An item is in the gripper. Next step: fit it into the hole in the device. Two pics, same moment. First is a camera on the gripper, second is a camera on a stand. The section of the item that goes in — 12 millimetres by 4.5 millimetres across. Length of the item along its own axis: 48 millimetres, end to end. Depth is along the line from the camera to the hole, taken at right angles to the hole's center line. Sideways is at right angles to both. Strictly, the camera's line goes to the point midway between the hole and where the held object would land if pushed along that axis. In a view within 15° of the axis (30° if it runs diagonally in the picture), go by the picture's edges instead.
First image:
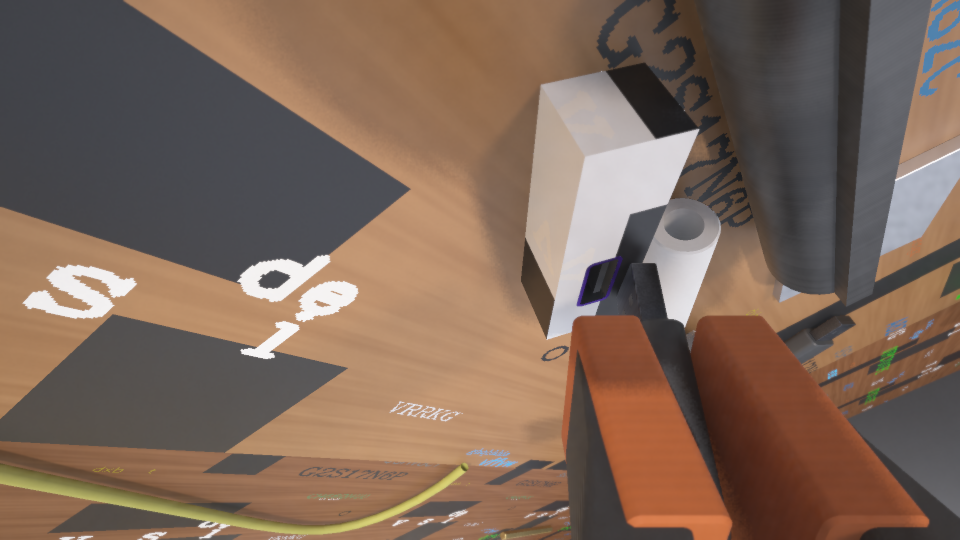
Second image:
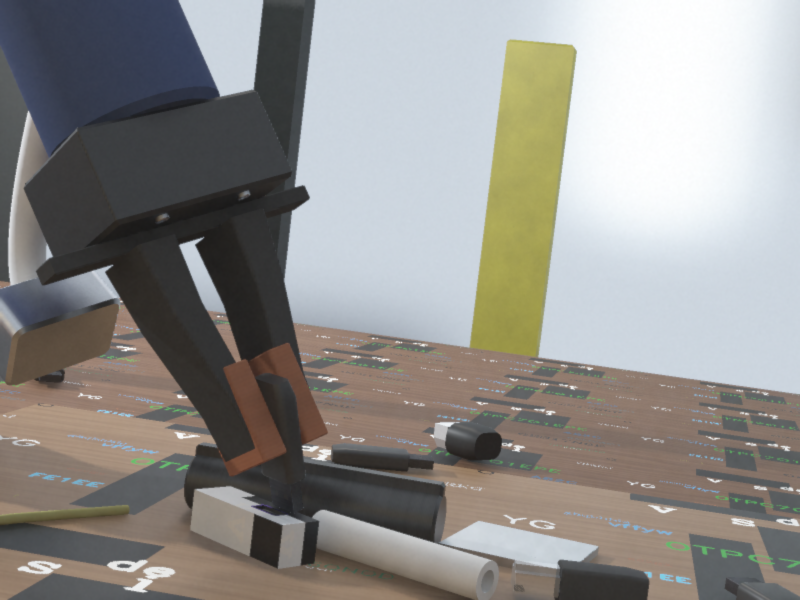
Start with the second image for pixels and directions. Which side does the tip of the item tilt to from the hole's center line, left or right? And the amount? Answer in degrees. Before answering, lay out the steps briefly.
Tip at (287, 507)
30 mm back along its center line: (277, 428)
If it were straight, that would be at (297, 422)
The difference has a component of 19.1 px left
At about 2.91 px/mm, that's 19.1 / 2.91 = 6.6 mm
Its tail end leans asin(6.6 / 30) = 13° that way, so its tip points right
Answer: right, 13°
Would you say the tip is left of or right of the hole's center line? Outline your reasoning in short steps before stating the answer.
Tip at (287, 507), hole at (269, 510)
Gap along the axis ≈ 0.9 mm
Pushed straight in, it lands at (287, 509)
Its miss has a component of 18.0 px right
Scale that way ≈ 2.88 px/mm
Offset = 18.0 / 2.88 = 6.2 mm
Answer: right
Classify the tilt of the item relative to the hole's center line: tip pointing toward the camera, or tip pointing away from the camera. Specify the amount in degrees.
away, 13°
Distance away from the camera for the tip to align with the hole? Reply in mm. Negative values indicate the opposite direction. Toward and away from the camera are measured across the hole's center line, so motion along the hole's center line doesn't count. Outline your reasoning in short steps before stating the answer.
The second image: tip at (287, 507), hole at (269, 510)
The first image: tip at (635, 280), hole at (598, 282)
Let g be the gap along the axis, d the offset away from the second image's camera, and s the offset to the right in the second image
s ≈ 6.2 mm
In the second image it looks 1.7 mm out along the axis: 0.97 g + 0.24 d = 1.7
In the first image it looks 6.0 mm across the axis (right is positive): 0.9 d + 0.43 s = 6.0
Solving: g = 0.8 mm, d = 3.7 mm
Answer: -3.7
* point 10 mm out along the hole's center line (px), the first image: (623, 330)
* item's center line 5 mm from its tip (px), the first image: (639, 304)
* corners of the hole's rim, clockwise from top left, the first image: (590, 266), (619, 258), (605, 297), (579, 305)
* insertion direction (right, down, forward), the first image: [-0.31, -0.79, 0.54]
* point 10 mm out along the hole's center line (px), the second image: (272, 481)
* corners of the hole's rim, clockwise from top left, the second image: (252, 506), (264, 505), (287, 514), (275, 515)
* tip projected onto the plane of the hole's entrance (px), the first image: (632, 276)
